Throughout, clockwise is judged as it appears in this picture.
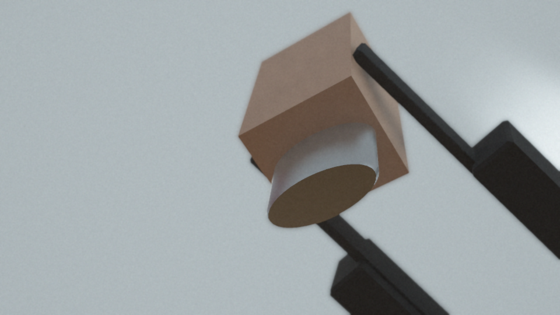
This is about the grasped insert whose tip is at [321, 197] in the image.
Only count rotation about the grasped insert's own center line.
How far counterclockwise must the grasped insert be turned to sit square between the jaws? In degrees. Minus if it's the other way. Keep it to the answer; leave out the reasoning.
17
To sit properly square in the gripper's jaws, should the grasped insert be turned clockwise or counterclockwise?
counterclockwise
